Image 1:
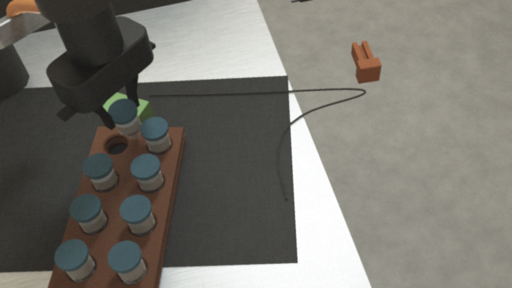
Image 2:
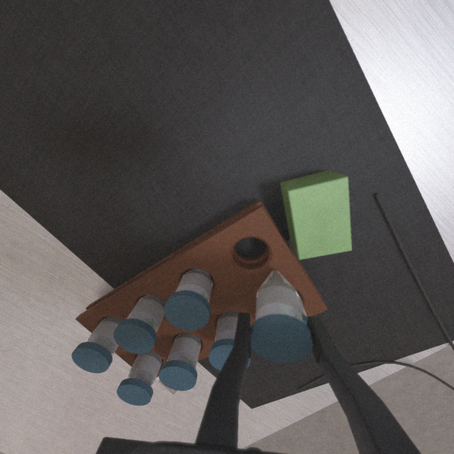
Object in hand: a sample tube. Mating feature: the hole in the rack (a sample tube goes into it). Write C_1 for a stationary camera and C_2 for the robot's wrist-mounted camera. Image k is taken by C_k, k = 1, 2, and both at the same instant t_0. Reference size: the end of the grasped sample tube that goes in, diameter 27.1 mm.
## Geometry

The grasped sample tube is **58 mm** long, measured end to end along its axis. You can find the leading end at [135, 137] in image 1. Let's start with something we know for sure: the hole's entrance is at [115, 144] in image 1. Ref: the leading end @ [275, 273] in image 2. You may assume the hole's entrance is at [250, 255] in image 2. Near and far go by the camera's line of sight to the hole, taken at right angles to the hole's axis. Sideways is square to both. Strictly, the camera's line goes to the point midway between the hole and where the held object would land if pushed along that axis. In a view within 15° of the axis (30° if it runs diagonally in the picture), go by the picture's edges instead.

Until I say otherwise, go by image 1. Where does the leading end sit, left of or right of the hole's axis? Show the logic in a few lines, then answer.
Leading end at [135, 137], hole at [115, 144]
Gap along the axis ≈ 2.6 mm
Pushed straight in, it lands at [135, 138]
Its miss has a component of 20.2 px right
Scale that way ≈ 0.85 px/mm
Offset = 20.2 / 0.85 = 23.8 mm
=> right
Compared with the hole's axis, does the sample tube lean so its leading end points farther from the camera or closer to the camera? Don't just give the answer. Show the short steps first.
If it were straight, the sample tube would be seen about 42° from end-on
It's seen about 36° from end-on
Its rear end leans 42 - 36 = 6° closer to the camera, so its leading end points farther from the camera
=> farther
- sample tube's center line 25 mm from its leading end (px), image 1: [129, 126]
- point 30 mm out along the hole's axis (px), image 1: [109, 128]
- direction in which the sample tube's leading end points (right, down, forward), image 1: [0.06, 0.52, 0.85]
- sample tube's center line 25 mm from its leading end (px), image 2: [277, 297]
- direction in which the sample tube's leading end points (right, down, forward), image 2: [0.17, -0.44, 0.88]
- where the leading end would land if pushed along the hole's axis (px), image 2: [274, 271]
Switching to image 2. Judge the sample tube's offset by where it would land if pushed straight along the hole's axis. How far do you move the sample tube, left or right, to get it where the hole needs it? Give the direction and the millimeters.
16.6 mm left
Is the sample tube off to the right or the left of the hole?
It's off to the right.
